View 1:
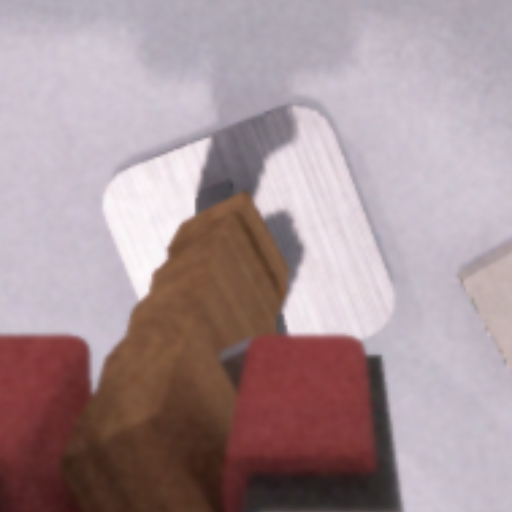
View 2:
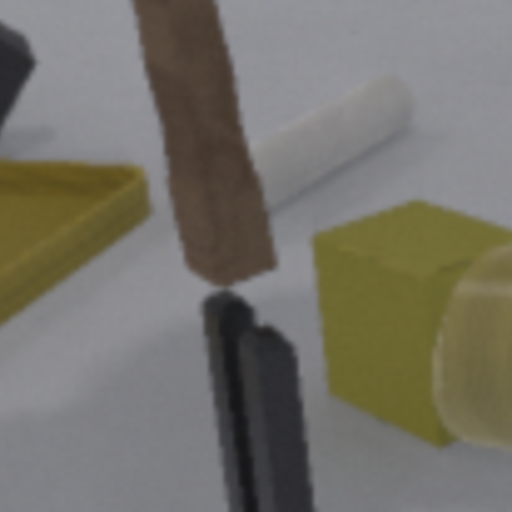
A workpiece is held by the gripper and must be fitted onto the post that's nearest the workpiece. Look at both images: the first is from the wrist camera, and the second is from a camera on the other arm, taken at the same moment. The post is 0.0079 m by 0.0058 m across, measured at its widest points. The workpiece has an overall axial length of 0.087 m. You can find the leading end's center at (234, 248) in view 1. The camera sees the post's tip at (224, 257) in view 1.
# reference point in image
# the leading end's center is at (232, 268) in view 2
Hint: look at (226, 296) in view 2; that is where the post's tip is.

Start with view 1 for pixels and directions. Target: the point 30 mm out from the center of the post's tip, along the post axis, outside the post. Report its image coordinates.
(227, 305)
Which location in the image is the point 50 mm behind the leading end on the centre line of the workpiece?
(199, 357)
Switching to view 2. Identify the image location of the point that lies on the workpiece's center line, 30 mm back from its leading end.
(189, 74)
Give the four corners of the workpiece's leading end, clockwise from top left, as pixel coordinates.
(185, 269), (244, 247), (280, 268), (219, 291)
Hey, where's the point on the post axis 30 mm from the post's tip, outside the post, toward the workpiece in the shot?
(201, 98)
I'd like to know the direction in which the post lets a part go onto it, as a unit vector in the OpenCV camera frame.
[0.08, 0.94, 0.33]
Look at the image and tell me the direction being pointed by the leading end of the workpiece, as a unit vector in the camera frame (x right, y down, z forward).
[0.15, 0.92, 0.37]
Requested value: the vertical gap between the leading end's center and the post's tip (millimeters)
3.5 mm
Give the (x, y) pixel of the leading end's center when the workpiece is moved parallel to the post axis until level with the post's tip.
(235, 290)
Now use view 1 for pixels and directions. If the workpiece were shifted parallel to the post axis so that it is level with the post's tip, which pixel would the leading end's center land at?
(234, 243)
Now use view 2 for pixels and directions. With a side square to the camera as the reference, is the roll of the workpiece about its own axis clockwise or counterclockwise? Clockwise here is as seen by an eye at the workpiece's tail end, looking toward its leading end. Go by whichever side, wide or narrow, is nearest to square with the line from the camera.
counterclockwise
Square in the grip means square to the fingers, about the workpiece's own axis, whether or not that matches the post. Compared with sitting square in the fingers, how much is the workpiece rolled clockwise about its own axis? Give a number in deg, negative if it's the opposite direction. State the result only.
-27
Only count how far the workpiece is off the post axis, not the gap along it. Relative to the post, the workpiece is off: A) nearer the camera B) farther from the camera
B
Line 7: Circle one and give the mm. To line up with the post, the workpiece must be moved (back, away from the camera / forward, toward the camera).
Forward, toward the camera, 1.7 mm
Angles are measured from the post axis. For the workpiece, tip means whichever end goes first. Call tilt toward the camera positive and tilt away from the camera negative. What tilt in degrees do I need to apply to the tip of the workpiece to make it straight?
+2°
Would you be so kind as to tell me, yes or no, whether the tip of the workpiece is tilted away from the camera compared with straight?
Yes
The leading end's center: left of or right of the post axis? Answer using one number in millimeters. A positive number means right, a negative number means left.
1.4
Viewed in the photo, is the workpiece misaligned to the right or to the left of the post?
Right
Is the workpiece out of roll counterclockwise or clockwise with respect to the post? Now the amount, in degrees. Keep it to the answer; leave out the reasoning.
counterclockwise, 6°
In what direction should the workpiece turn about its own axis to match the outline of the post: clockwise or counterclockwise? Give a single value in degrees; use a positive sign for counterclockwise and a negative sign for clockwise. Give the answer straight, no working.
-6
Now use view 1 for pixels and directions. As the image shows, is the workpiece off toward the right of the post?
Yes
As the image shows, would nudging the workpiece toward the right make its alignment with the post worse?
Yes
